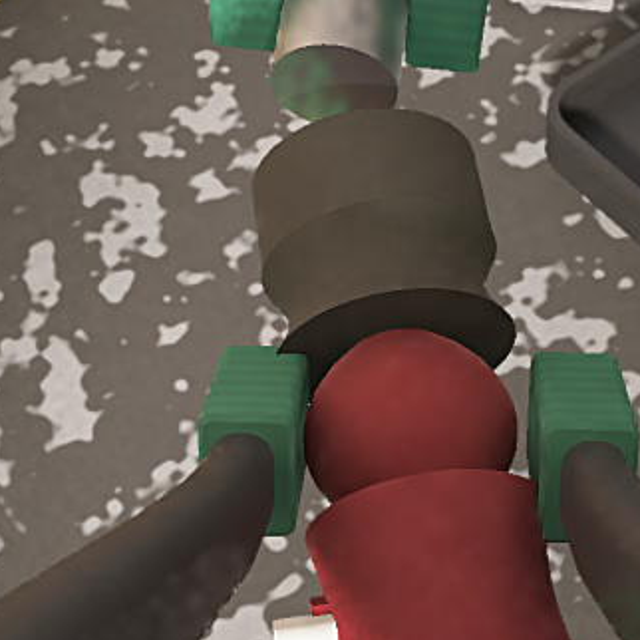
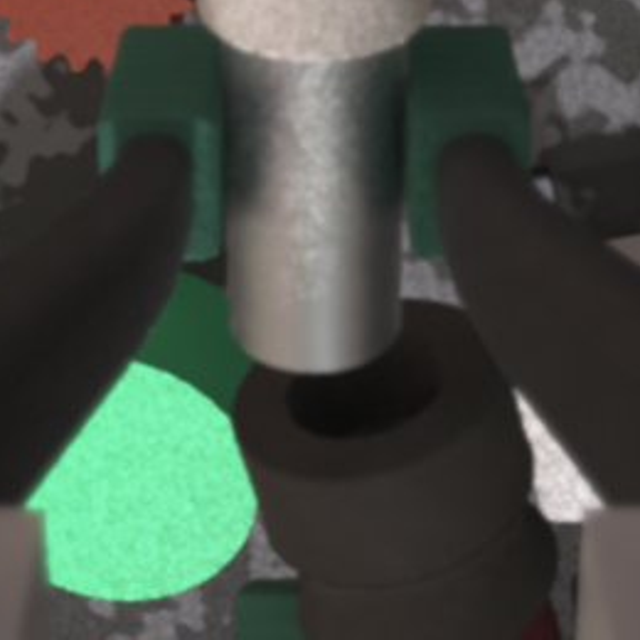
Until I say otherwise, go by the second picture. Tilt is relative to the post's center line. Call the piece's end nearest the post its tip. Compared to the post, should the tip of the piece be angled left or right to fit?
Right.
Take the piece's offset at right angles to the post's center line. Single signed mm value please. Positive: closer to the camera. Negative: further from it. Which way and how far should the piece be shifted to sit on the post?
3
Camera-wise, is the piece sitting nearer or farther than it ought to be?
farther
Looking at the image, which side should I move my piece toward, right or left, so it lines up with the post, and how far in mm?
Left, 4 mm
